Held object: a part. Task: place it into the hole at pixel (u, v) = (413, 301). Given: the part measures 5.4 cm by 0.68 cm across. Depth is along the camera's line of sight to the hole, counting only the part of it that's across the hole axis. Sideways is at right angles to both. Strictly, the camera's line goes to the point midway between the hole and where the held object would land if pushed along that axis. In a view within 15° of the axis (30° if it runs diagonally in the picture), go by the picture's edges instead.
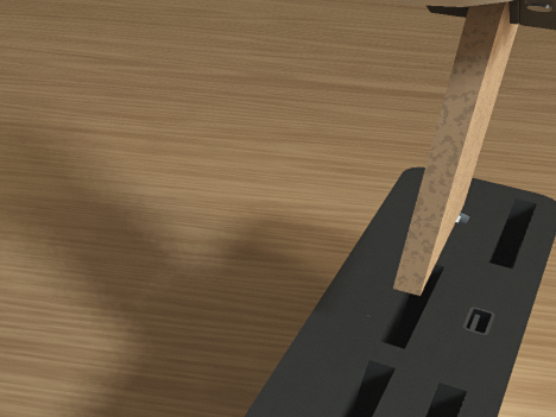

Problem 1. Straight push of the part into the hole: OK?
No. Tilt the part's tail end 2.5 deg right and 3.1 deg away from the camera, pivoting on its bottom. Shift the part 0.8 mm right and 12.4 mm away from the camera. Then slide it straight in.
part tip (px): (430,244)
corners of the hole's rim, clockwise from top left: (421,260), (444,266), (404,349), (378,341)
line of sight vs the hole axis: 61.4 deg
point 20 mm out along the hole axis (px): (434,242)
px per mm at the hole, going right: 3.6
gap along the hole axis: 24.9 mm
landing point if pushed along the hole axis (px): (404,321)
